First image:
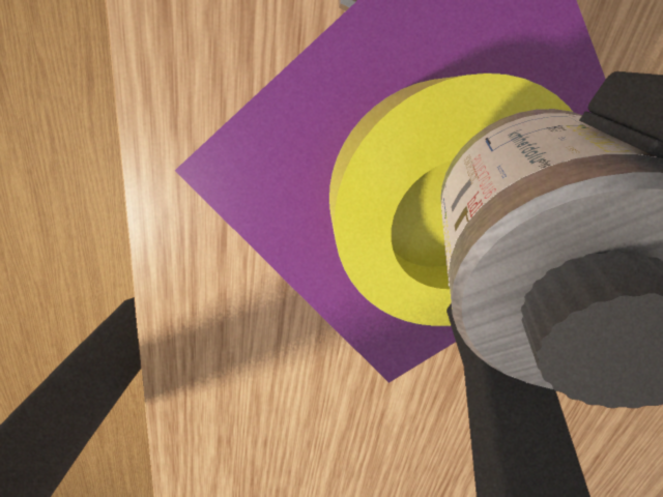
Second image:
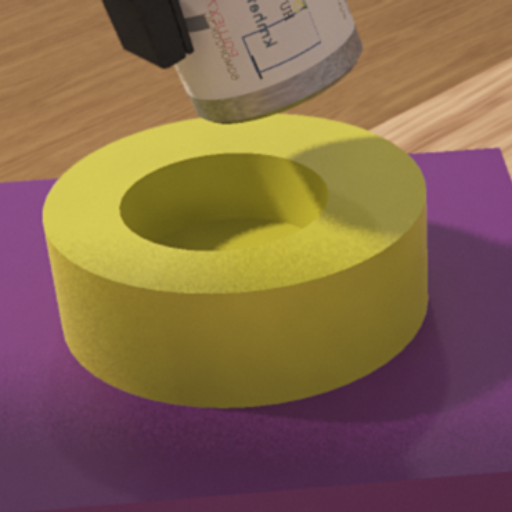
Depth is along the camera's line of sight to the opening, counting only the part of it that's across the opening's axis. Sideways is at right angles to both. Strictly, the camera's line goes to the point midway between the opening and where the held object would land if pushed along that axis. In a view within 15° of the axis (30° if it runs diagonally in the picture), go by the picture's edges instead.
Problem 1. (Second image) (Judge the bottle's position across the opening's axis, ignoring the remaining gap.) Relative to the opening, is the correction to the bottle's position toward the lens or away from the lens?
Toward the lens
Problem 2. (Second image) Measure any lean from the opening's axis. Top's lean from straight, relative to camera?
5° away from the camera.
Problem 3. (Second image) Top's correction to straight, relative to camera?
5° toward the camera.
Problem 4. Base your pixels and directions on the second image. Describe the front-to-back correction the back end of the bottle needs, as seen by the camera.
Leaning toward the camera
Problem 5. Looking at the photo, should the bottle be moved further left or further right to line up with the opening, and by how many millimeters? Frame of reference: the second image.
Further left, 20.2 mm
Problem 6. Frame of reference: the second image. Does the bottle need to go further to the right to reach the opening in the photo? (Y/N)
N
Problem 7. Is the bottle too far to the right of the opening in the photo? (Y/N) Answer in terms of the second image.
Y
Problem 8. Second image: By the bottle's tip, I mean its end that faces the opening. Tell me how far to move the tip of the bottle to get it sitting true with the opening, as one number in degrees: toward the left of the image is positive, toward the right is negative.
18°
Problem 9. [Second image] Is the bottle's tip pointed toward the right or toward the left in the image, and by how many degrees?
Toward the right, 18°
